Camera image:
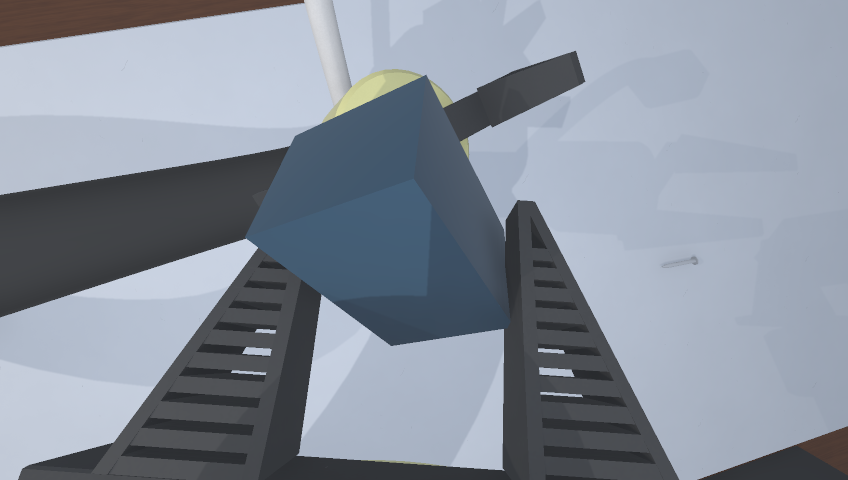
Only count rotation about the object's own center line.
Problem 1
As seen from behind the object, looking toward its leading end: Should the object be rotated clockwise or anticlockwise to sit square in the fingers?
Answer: clockwise
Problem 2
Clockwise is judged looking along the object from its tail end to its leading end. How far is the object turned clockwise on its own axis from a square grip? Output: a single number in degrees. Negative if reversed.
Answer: -28.8
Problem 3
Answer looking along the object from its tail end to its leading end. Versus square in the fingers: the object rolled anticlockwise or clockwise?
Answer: anticlockwise
